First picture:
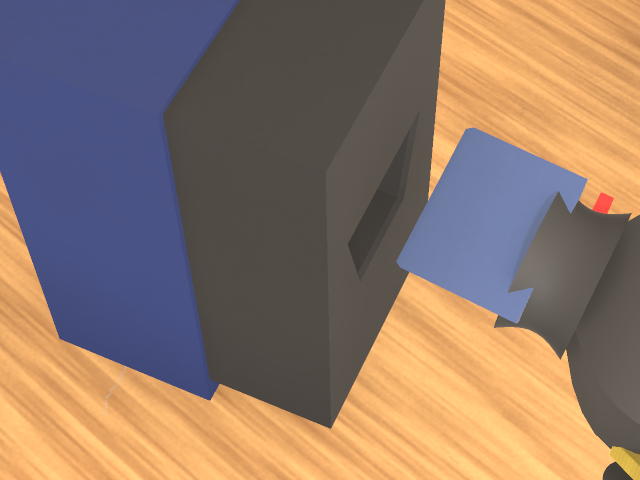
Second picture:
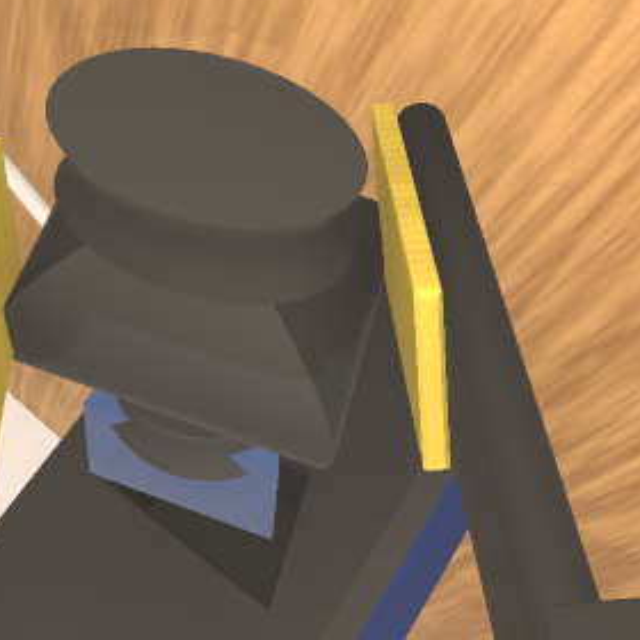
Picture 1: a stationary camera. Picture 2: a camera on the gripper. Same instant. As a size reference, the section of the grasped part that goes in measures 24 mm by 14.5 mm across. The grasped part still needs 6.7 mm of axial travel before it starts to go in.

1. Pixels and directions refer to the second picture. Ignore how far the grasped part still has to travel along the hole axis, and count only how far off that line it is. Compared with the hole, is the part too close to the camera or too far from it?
Too far
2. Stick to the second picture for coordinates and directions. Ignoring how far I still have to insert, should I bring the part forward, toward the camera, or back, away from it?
I should bring it forward.
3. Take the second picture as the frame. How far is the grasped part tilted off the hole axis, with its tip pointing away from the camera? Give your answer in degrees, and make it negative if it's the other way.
-0.9
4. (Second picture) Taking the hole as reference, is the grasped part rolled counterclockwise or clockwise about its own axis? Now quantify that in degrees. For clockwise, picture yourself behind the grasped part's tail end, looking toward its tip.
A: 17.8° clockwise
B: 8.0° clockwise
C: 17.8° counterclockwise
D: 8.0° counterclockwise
C
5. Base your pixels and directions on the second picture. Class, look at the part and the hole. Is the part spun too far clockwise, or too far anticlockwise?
anticlockwise
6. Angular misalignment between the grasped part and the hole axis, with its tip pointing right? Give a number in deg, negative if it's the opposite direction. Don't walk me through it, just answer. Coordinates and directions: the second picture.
-6.1
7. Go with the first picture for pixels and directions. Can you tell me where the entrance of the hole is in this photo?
(383, 208)
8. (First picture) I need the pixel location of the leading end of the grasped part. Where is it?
(431, 208)
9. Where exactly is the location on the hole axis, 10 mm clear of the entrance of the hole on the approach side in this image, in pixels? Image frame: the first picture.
(445, 230)
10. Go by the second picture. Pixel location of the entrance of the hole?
(220, 486)
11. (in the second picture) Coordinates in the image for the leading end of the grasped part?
(198, 453)
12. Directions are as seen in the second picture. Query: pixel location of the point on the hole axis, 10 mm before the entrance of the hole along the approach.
(214, 455)
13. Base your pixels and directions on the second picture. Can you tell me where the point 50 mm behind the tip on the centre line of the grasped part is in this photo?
(201, 238)
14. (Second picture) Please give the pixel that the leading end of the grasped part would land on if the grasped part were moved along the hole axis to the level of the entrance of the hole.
(203, 474)
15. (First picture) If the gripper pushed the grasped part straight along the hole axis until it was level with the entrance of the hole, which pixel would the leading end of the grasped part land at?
(390, 194)
